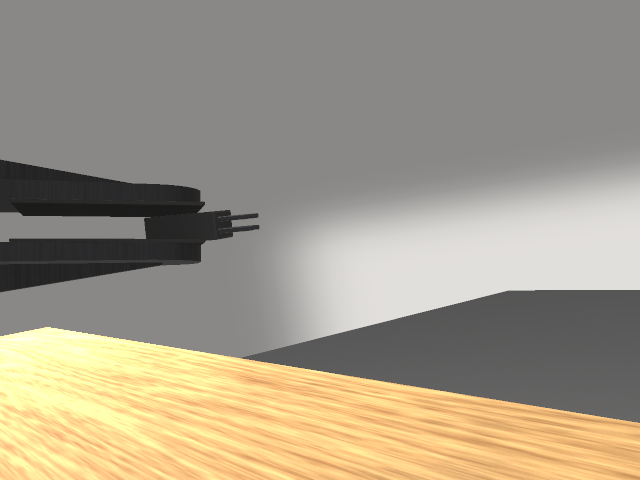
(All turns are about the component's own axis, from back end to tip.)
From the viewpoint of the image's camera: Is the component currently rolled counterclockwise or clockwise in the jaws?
Counterclockwise

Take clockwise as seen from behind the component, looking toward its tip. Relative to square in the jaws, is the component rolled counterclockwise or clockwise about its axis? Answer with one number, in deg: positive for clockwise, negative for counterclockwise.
8

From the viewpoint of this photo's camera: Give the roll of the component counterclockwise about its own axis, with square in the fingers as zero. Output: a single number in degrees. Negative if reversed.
8
